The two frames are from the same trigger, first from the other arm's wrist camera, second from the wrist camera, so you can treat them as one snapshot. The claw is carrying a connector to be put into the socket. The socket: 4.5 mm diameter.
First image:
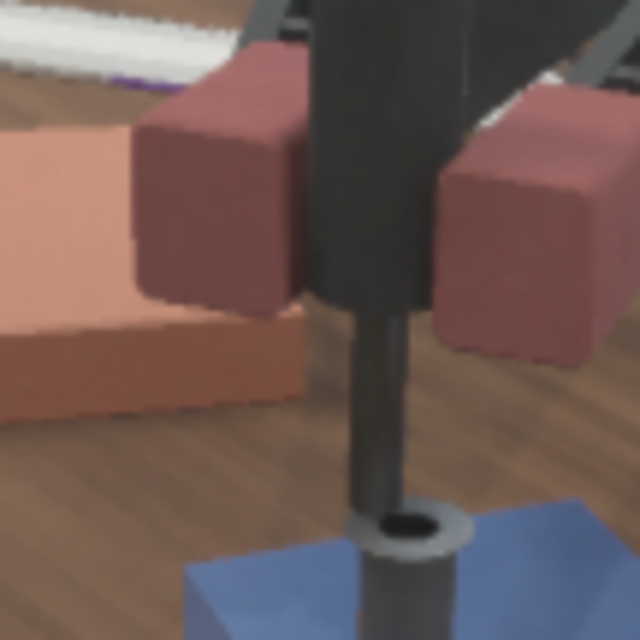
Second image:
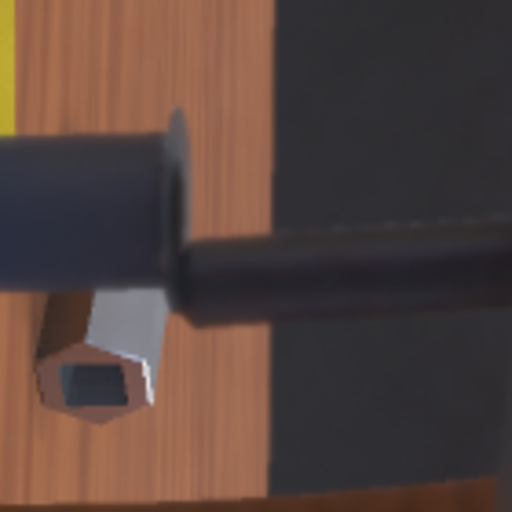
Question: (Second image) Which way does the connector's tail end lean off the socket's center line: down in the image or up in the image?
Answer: Up

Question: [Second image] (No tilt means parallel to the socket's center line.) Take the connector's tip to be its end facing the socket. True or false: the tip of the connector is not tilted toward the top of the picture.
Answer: True
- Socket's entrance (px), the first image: (409, 527)
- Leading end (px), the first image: (374, 509)
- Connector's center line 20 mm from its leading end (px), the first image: (382, 257)
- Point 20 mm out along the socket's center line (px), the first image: (418, 267)
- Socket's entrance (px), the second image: (176, 209)
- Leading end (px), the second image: (180, 284)
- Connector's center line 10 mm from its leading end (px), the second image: (398, 269)
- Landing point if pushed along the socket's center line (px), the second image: (176, 285)
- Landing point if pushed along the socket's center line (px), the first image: (374, 512)
